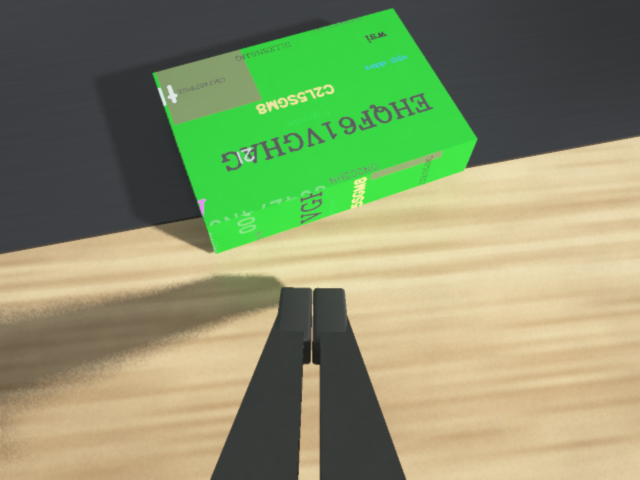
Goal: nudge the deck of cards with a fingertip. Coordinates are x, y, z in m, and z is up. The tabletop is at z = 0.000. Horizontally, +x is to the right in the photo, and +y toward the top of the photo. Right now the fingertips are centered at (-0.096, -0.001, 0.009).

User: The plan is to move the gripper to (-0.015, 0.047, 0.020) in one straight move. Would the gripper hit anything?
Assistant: No

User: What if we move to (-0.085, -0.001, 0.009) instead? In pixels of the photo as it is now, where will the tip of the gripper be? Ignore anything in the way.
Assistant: (353, 298)
